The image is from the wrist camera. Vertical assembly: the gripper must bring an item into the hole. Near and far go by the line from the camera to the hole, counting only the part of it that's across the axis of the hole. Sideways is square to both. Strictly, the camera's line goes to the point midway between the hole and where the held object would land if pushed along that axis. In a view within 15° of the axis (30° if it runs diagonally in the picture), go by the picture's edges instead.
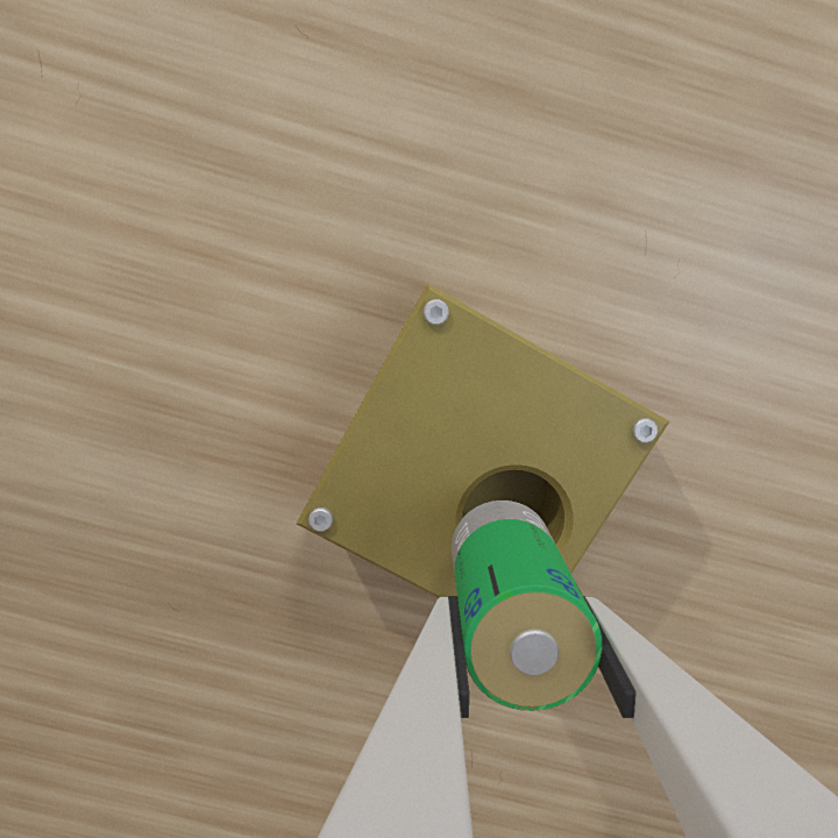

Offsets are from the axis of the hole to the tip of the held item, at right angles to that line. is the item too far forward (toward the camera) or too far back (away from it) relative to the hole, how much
too far back, 0.9 mm
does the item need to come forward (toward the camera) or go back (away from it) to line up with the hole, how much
forward, 0.9 mm
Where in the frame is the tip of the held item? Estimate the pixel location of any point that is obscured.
[500, 547]
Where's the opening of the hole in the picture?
[514, 521]
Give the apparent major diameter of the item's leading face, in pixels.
99 px
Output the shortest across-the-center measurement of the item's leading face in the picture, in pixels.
92 px
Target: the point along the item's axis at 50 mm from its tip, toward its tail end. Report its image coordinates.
[533, 650]
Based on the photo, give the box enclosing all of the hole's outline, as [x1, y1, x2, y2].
[463, 472, 565, 569]
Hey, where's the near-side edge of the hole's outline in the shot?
[497, 474]
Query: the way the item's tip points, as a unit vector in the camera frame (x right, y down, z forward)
[0.00, -0.20, 0.98]
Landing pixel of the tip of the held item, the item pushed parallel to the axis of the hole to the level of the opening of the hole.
[495, 531]
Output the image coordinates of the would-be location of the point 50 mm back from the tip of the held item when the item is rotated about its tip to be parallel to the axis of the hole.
[533, 650]
